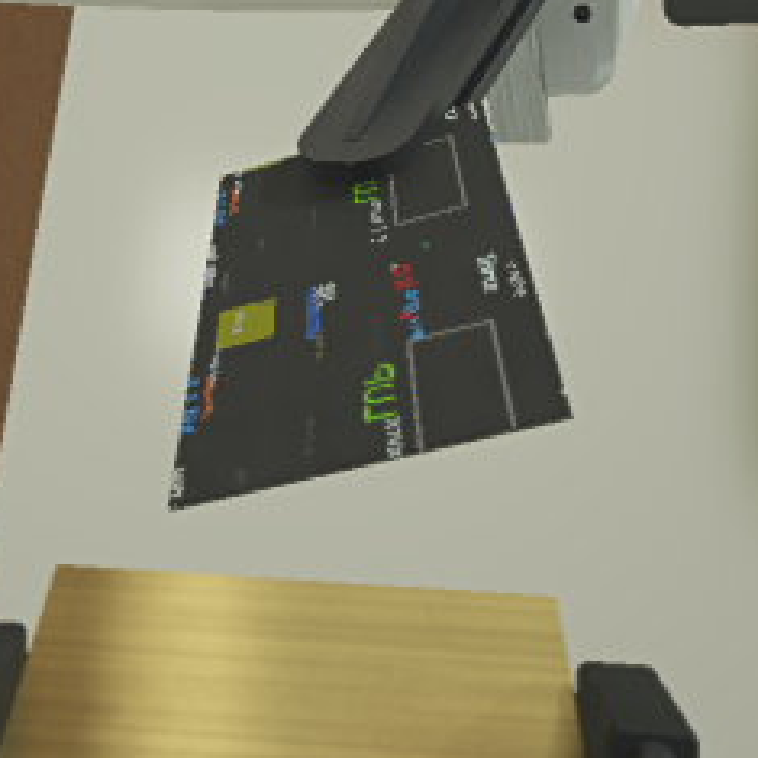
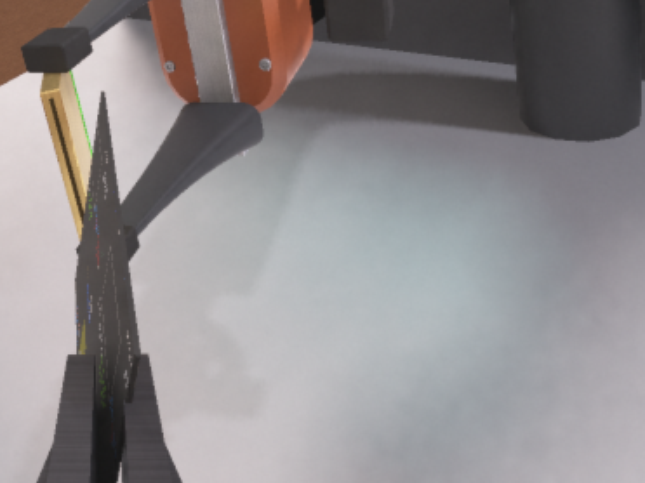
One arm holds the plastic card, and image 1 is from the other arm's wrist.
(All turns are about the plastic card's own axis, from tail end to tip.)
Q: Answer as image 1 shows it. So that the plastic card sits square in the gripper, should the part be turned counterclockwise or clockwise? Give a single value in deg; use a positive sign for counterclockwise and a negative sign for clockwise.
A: -8

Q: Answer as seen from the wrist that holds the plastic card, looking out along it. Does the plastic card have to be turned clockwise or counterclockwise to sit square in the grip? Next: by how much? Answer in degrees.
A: counterclockwise, 8°

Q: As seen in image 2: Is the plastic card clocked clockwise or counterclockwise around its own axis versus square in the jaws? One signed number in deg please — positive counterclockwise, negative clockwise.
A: -8
